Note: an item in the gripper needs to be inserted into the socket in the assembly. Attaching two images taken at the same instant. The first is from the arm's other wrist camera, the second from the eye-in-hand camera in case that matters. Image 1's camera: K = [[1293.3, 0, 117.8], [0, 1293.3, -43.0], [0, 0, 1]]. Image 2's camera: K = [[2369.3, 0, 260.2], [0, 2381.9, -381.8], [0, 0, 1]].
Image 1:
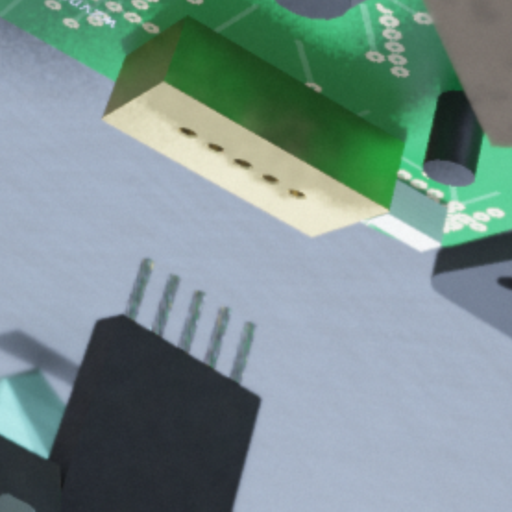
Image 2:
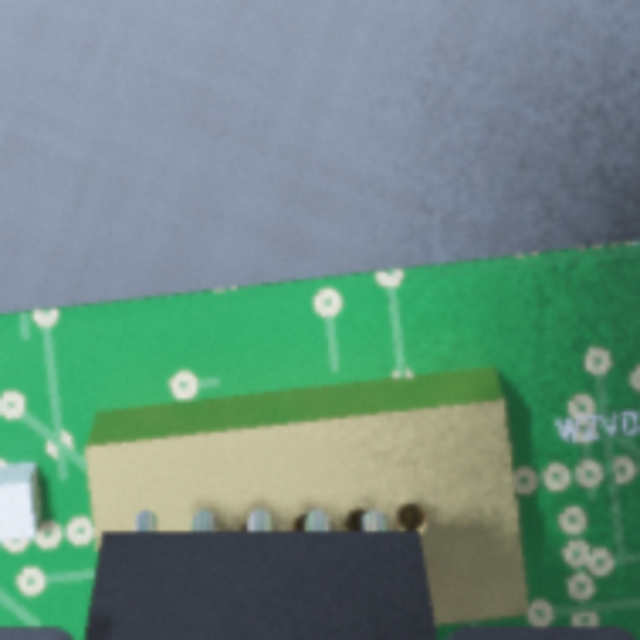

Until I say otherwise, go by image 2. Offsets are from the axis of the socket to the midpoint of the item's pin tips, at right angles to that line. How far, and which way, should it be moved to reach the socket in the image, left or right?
2.9 mm right
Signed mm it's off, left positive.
2.9 mm
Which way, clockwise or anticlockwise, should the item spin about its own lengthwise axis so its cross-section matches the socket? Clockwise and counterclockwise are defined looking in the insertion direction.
anticlockwise
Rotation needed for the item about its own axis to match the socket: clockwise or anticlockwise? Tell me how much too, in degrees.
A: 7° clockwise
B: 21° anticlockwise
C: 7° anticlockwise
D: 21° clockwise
C
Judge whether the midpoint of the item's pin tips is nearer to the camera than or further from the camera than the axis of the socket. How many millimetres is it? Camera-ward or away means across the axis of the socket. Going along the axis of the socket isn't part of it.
nearer, 4.8 mm
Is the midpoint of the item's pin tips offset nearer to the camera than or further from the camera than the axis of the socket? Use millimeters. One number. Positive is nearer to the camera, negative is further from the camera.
4.8
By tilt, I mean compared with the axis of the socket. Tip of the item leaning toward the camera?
Yes
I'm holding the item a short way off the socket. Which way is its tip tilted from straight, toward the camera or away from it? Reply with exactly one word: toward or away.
toward
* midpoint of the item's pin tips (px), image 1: (200, 293)
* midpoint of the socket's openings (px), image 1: (242, 164)
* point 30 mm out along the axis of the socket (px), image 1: (154, 447)
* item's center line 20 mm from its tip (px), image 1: (141, 486)
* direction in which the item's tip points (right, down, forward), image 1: [0.31, -0.76, 0.56]
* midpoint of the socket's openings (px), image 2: (306, 530)
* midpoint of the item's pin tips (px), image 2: (260, 520)
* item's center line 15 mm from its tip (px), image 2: (260, 627)
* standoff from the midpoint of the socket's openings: 12.7 mm
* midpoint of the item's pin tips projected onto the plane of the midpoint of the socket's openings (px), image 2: (264, 454)
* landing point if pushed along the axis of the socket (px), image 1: (233, 184)
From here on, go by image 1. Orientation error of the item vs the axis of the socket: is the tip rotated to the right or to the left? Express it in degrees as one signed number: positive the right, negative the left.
0
